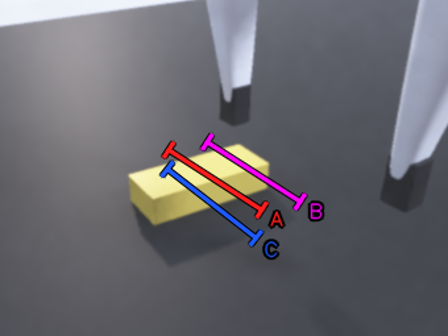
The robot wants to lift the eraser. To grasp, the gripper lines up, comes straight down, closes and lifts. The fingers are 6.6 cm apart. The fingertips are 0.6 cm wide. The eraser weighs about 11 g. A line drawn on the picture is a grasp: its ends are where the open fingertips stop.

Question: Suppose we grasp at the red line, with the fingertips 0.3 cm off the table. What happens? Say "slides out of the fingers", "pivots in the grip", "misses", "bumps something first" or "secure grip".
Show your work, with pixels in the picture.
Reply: Open fingertips: [168, 149] and [261, 209]
Way in: clear.
The fingers overlap it by 0.9 cm from their tips.
Width at the pads: 2.0 cm
Once gripped, the pads press on it head-on.
Weight: about 11 g
Center of mass: [199, 181], 0.9 cm horizontally from the middle of where it's gripped
The pads can hold that.
Answer: secure grip
